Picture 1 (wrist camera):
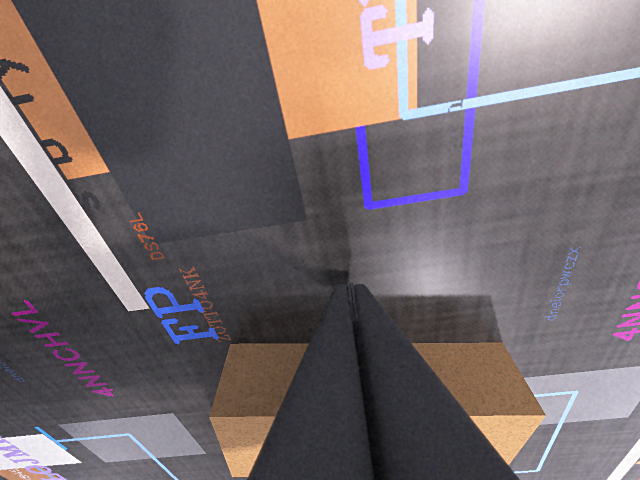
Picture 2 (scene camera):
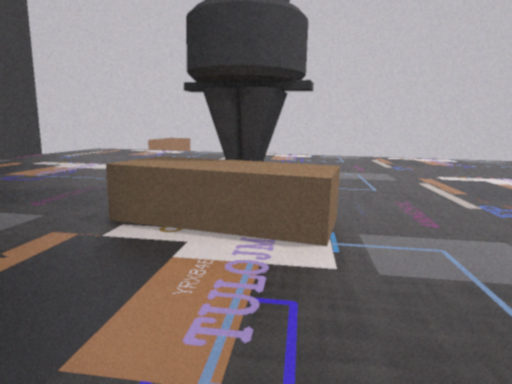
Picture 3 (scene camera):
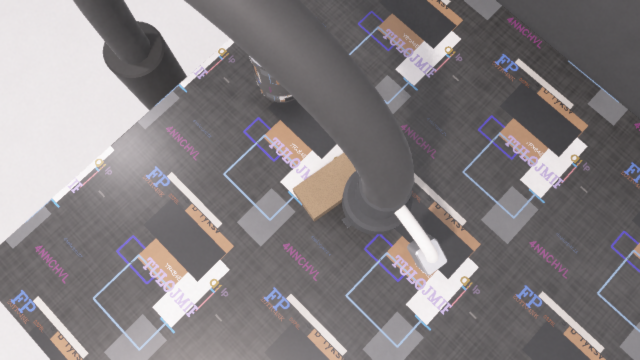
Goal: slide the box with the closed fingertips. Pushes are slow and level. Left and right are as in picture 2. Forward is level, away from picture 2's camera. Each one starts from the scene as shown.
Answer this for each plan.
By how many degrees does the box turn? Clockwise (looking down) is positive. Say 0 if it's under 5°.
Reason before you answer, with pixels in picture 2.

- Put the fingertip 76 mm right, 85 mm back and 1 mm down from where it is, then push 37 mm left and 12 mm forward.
Center of mass: [226, 192]
Path: [397, 224] to [316, 216]
Looking along the push, its line passes 1 mm left of the center of mass.
That leaves almost no lever to turn it.
Answer: 0

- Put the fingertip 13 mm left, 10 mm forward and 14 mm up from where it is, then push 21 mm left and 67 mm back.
Center of mass: [226, 192]
Path: [228, 166] to [179, 179]
Looking along the push, its line passes 25 mm right of the center of mass.
Pushing on the right turns it counterclockwise.
Answer: -34

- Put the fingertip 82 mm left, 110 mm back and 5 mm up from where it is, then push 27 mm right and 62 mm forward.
Center of mass: [226, 192]
Path: [32, 219] to [146, 191]
Looking along the push, its line passes 47 mm left of the center of mass.
Pushing on the left turns it clockwise.
Answer: 23

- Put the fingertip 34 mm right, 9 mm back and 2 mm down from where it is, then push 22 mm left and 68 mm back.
Center of mass: [226, 192]
Path: [293, 194] to [264, 219]
Looking along the push, its line passes 25 mm left of the center of mass.
Pushing on the left turns it clockwise.
Answer: 41

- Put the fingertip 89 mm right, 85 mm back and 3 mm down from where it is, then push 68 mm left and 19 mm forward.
Center of mass: [226, 192]
Path: [423, 228] to [280, 215]
The line of the push goes through the center of mass.
That leaves almost no lever to turn it.
Answer: 0
